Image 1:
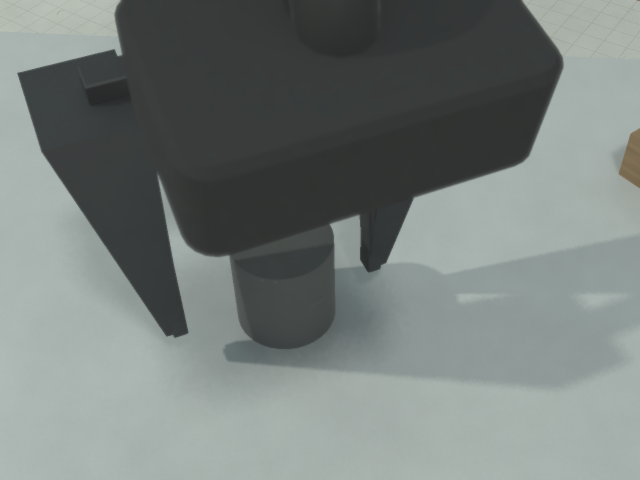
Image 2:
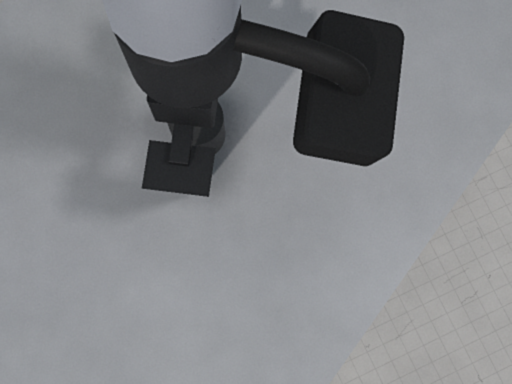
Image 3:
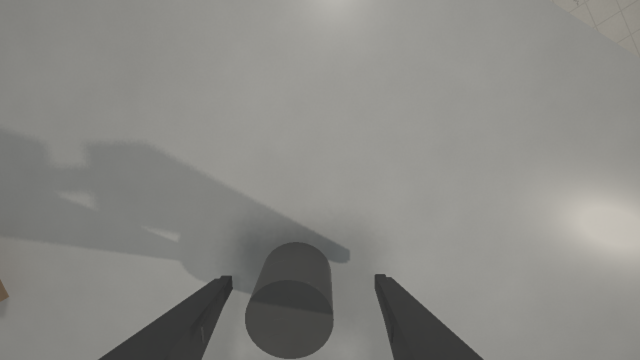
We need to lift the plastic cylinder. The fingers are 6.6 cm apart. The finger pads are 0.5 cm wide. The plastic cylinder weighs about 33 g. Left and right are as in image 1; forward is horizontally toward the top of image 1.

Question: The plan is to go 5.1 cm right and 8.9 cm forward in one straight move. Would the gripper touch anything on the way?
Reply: Yes
